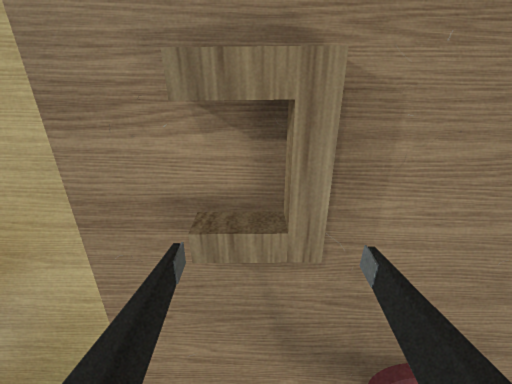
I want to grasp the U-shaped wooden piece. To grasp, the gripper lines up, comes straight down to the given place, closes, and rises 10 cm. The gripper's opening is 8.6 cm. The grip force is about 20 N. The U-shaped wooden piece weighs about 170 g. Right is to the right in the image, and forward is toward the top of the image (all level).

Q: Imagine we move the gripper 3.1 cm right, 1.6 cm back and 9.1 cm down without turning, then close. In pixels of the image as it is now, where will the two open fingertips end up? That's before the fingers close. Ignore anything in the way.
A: [251, 198] and [354, 200]

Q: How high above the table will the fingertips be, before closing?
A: 0.5 cm

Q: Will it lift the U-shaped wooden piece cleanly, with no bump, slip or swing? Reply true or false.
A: true
